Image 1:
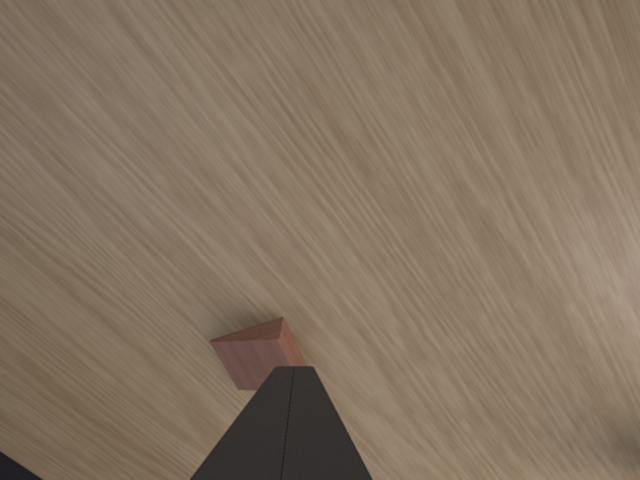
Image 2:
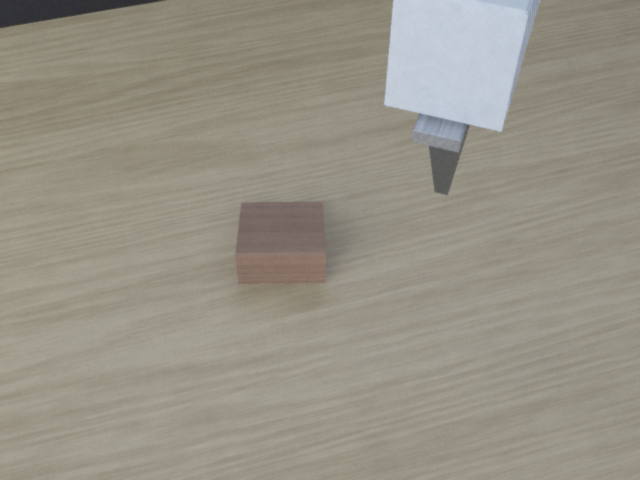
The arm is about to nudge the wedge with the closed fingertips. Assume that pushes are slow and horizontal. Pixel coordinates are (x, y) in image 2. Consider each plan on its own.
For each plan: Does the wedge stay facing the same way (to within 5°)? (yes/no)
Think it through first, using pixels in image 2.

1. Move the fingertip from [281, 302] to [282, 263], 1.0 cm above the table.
Center of mass: [281, 243]
The line of the push goes through the center of mass.
That leaves almost no lever to turn it.
Answer: yes

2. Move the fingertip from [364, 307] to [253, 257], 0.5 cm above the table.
Center of mass: [281, 243]
Looking along the push, its line passes 1.4 cm left of the center of mass.
Pushing on the left turns it clockwise.
Answer: no

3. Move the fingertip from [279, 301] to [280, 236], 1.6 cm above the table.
Center of mass: [281, 243]
The line of the push goes through the center of mass.
That leaves almost no lever to turn it.
Answer: yes
